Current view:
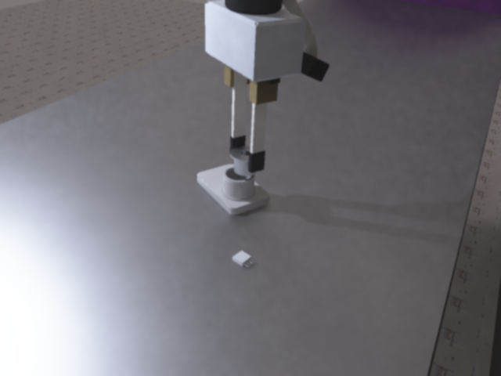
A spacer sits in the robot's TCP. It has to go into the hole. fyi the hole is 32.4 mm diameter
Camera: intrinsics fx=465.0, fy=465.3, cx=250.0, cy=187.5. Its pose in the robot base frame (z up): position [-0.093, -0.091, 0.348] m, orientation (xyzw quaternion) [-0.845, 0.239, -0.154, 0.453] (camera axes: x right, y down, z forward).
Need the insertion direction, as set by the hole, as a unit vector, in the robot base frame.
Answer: [0.00, 0.00, -1.00]
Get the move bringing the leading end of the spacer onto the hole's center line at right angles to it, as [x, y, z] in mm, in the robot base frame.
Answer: [-5.4, 7.2, 0.0]
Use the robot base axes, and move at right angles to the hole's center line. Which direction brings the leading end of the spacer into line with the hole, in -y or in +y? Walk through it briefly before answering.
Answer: Move right ≈ -8.5 mm, along [0.84, -0.55, 0.00]
Move away from the camera ≈ 3.0 mm, along [0.55, 0.84, 0.00]
y: -8.5 × -0.55 + 3.0 × 0.84 = 7.2 mm
Final answer: +y
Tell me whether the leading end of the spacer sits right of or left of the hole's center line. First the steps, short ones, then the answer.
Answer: Bottom at (245, 170), hole at (239, 173)
Gap along the axis ≈ 7.1 mm
Pushed straight in, it lands at (245, 174)
Its miss has a component of 6.6 px right
Scale that way ≈ 0.78 px/mm
Offset = 6.6 / 0.78 = 8.5 mm
Final answer: right
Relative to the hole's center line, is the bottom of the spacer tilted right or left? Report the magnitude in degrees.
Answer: 0°
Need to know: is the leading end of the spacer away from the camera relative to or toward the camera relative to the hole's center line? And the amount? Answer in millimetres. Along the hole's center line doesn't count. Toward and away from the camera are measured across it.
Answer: Hard to tell from this view: somewhere between 7.0 mm toward and 4.0 mm away. I'd look again from closer, or from another side.
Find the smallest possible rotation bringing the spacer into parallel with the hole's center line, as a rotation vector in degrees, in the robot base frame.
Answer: [2, -1, 0]
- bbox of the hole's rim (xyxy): [226, 167, 251, 179]
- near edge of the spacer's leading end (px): (245, 175)
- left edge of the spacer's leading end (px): (233, 169)
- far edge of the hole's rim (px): (239, 167)
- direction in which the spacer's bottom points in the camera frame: [-0.04, 0.86, 0.51]
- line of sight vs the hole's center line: 59°
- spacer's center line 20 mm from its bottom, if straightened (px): (246, 156)
